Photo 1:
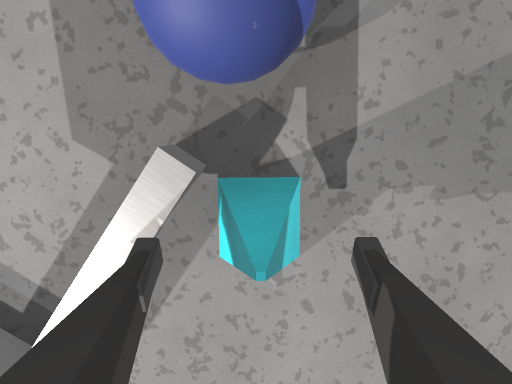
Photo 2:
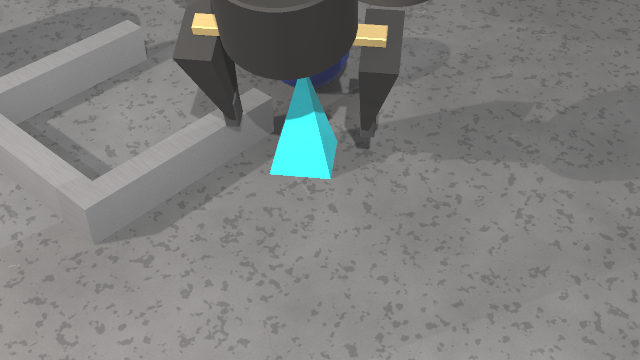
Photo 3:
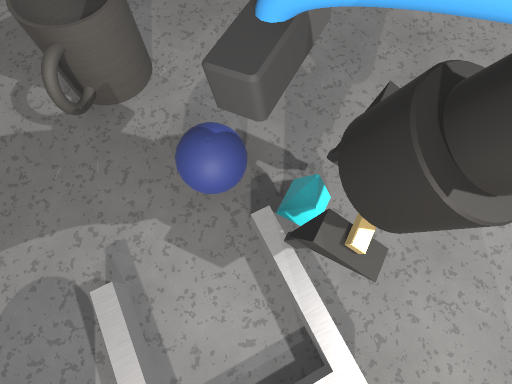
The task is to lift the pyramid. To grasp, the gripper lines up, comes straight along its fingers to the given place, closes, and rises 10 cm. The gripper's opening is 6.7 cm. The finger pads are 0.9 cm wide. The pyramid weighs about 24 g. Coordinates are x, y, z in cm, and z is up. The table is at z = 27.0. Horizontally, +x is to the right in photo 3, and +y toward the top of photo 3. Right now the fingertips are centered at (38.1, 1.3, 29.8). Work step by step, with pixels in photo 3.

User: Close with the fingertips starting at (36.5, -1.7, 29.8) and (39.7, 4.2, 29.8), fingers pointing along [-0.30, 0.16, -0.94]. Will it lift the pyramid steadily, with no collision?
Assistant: Open fingertips: (294, 235) and (331, 162)
Their height above the table: 2.8 cm
Way in: clear.
The fingers overlap it by 1.5 cm from their tips.
Width at the pads: 1.9 cm
Once gripped, the pads press on it about 15° from head-on.
Weight: about 24 g
Center of mass: (306, 198)
The pads can hold that.
Answer: Yes.
